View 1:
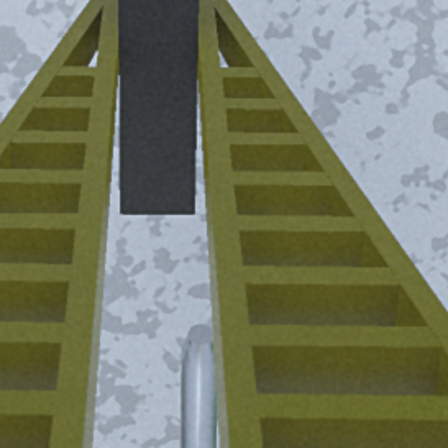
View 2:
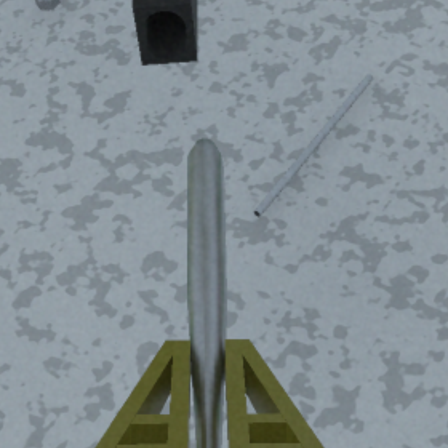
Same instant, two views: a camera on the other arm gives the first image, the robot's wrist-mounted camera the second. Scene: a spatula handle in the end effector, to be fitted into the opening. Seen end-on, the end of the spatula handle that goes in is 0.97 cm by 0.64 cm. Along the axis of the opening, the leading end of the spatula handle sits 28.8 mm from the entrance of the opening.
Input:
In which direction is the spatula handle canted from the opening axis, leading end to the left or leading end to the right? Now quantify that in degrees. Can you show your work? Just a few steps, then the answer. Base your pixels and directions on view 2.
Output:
Leading end at (205, 149)
50 mm back along its center line: (208, 371)
If it were straight, that would be at (208, 371)
The difference has a component of 0.0 px to the left
At about 6.23 px/mm, that's 0.0 / 6.23 = 0.0 mm
Its tail end leans asin(0.0 / 50) = 0° that way
So: 0 degrees
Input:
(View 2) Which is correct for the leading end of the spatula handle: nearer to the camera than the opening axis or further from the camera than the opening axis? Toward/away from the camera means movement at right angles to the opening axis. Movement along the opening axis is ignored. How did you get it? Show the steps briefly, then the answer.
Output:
View 2: leading end at (205, 149), opening at (165, 35)
View 1: leading end at (200, 334), opening at (157, 193)
Let g be the gap along the axis, d the offset away from view 2's camera, and s the offset to the right in view 2
s ≈ 7.8 mm
In view 2 it looks 20.3 mm out along the axis: 0.62 g + 0.78 d - 0.02 s = 20.3
In view 1 it looks 23.6 mm out along the axis: 0.88 g - 0.46 d - 0.05 s = 23.6
Solving: g = 28.9 mm, d = 3.2 mm
So: further
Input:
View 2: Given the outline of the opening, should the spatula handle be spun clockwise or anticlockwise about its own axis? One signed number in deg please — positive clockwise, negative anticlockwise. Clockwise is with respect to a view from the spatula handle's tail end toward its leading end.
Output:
3
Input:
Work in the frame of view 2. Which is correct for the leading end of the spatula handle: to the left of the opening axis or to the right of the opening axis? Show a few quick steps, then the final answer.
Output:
Leading end at (205, 149), opening at (165, 35)
Gap along the axis ≈ 28.8 mm
Pushed straight in, it lands at (204, 48)
Its miss has a component of 39.0 px to the right
Scale that way ≈ 4.96 px/mm
Offset = 39.0 / 4.96 = 7.9 mm
So: right
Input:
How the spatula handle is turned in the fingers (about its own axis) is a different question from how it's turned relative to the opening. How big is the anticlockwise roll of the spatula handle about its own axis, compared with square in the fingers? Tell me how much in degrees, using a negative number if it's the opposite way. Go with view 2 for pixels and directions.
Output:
7
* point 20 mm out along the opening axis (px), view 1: (156, 302)
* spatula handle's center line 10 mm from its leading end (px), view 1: (199, 383)
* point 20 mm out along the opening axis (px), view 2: (164, 104)
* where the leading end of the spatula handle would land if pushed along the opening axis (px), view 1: (203, 182)
